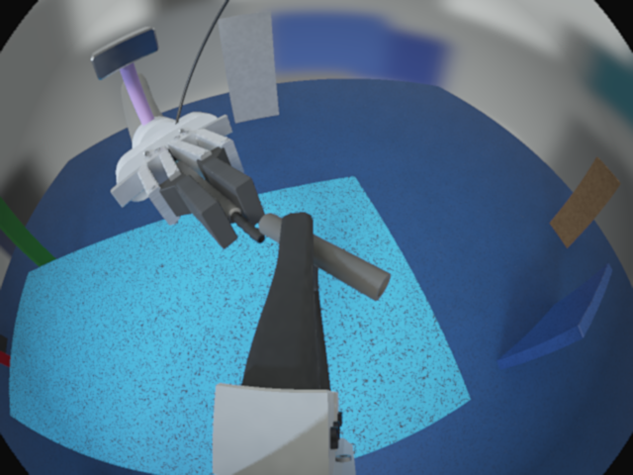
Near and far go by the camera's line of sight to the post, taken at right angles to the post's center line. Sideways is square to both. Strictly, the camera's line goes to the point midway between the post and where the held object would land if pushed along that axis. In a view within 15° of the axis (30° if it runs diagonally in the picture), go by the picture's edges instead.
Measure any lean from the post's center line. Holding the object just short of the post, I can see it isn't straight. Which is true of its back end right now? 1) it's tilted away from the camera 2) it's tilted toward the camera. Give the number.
2
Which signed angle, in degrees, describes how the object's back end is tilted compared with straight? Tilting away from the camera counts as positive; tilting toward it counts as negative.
-3°
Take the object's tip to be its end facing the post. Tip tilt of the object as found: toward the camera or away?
As found, the tip is tilted 3° away from the camera.
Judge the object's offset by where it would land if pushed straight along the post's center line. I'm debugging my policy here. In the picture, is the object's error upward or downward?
Upward
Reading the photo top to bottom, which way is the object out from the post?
Toward the top
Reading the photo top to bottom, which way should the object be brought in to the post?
Toward the bottom
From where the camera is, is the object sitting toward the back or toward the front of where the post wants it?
front
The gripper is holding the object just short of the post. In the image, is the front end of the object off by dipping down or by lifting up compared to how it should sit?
down
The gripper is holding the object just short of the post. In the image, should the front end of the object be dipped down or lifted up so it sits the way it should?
up
